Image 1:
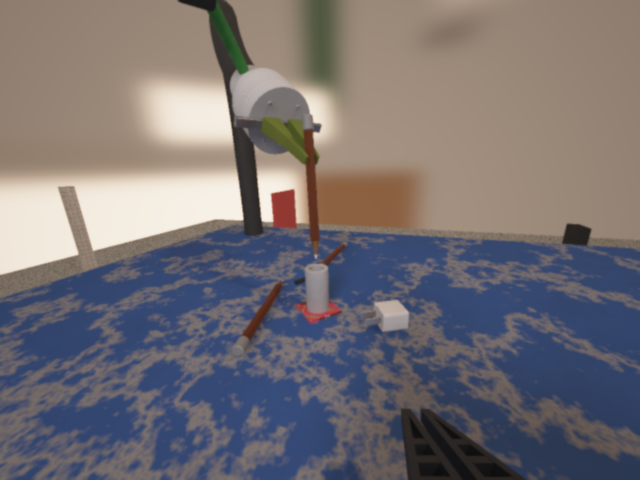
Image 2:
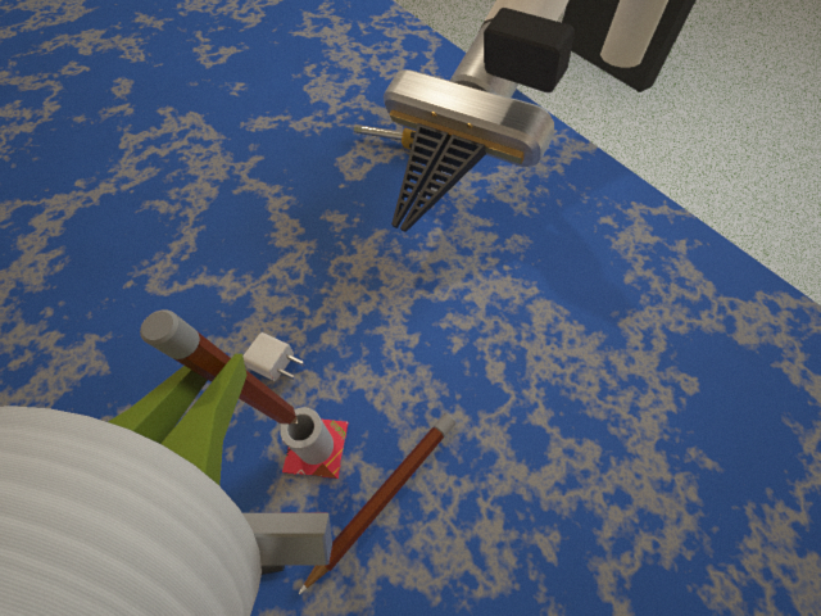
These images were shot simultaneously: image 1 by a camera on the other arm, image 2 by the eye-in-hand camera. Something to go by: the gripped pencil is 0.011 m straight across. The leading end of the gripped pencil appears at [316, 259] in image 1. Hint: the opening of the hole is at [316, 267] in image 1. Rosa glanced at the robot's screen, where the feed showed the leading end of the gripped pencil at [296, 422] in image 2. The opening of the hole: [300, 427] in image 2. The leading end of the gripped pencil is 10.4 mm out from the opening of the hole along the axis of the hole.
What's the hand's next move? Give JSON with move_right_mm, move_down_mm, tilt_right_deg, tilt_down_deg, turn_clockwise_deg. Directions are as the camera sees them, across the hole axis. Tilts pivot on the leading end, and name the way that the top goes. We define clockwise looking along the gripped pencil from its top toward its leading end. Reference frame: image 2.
{"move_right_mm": 0.0, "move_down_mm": 0.1, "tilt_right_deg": 2, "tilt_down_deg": -5, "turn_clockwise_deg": 0}
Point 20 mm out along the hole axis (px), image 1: [315, 250]
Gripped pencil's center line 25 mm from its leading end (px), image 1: [314, 236]
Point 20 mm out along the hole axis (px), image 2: [293, 417]
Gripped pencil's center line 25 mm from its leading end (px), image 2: [284, 413]
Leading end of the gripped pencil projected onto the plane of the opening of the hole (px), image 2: [300, 427]
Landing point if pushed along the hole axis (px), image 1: [316, 267]
